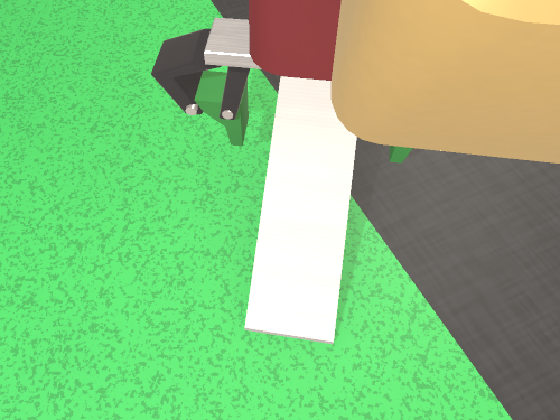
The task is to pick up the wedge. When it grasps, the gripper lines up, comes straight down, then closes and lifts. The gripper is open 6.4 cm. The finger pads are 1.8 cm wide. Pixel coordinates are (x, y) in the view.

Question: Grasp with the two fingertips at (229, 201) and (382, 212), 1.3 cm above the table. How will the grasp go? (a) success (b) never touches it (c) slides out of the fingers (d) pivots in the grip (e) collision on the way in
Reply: a
